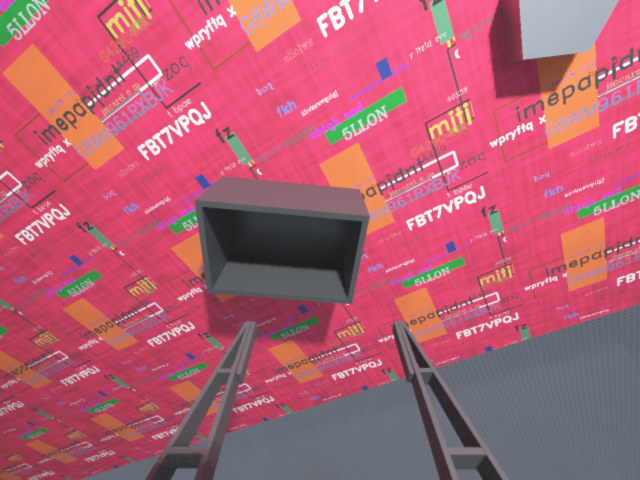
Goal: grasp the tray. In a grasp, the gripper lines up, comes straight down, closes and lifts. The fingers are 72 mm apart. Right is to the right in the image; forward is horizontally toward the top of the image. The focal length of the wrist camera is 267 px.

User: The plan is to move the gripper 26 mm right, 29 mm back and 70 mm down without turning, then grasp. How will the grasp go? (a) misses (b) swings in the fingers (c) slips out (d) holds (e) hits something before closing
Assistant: e

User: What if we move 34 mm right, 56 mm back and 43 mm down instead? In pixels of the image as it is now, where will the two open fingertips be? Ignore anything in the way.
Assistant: (321, 335) and (415, 335)

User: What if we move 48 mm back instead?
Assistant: (265, 381) and (382, 381)

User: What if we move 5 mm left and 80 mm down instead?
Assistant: (272, 248) and (363, 247)

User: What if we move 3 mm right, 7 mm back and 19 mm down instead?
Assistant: (269, 309) and (388, 309)

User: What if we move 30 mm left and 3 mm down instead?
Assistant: (203, 322) and (336, 321)

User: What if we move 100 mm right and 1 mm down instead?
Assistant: (444, 326) and (581, 325)

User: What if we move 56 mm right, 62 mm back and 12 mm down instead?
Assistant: (352, 378) and (458, 378)

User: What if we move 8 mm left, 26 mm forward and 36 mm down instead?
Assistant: (251, 249) and (371, 248)
